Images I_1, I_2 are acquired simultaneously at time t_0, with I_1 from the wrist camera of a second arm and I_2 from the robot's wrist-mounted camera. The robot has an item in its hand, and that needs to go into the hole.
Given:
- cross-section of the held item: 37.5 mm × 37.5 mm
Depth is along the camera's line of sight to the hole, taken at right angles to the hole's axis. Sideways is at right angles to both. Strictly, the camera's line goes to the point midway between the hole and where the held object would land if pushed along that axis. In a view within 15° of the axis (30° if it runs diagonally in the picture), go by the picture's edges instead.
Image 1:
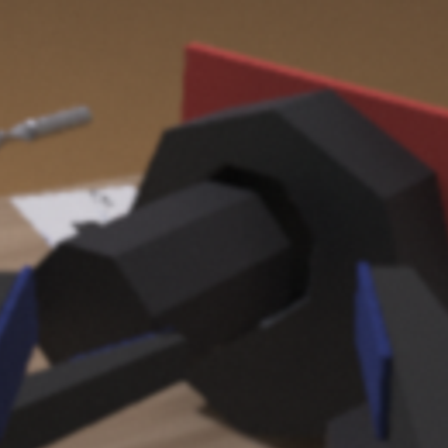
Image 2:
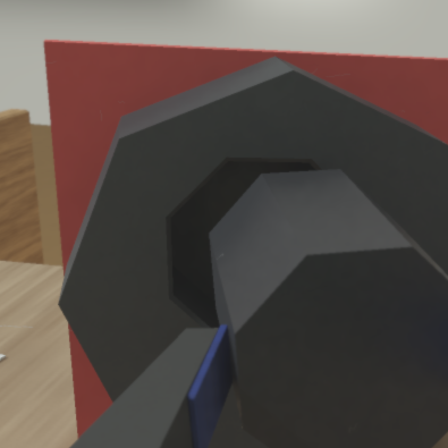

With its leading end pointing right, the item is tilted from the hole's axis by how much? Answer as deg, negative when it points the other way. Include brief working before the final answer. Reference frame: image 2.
Leading end at x=305, y=263
50 mm back along its center line: x=357, y=359
If it were straight, that would be at x=357, y=359
The difference has a component of 0.0 px right
At about 6.41 px/mm, that's 0.0 / 6.41 = 0.0 mm
Its tail end leans asin(0.0 / 50) = 0° that way
Final answer: 0
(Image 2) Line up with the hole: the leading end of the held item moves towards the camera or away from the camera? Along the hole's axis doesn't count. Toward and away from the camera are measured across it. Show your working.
Image 2: leading end at x=305, y=263, hole at x=268, y=257
Image 1: leading end at x=228, y=256, hole at x=245, y=245
Let g be the gap along the axis, d the offset away from image 2's camera, and s the offset to the right in image 2
s ≈ 6.5 mm
In image 2 it looks 4.0 mm out along the axis: 0.32 g + 0.95 d - 0.05 s = 4.0
In image 1 it looks 5.1 mm out along the axis: 0.64 g + 0.17 d - 0.75 s = 5.1
Solving: g = 15.8 mm, d = -0.8 mm
Final answer: Away
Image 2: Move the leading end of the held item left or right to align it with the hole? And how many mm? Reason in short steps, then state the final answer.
Leading end at x=305, y=263, hole at x=268, y=257
Gap along the axis ≈ 15.8 mm
Pushed straight in, it lands at x=293, y=242
Its miss has a component of 29.6 px right
Scale that way ≈ 4.56 px/mm
Offset = 29.6 / 4.56 = 6.5 mm
Final answer: 6.5 mm left
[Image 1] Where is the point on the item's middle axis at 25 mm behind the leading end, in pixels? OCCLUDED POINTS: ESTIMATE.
x=168, y=286
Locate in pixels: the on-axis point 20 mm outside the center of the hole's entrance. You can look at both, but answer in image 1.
x=201, y=267
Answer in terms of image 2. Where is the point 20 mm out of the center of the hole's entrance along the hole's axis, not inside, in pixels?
x=281, y=287
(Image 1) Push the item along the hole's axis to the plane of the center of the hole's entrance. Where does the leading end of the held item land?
x=263, y=239
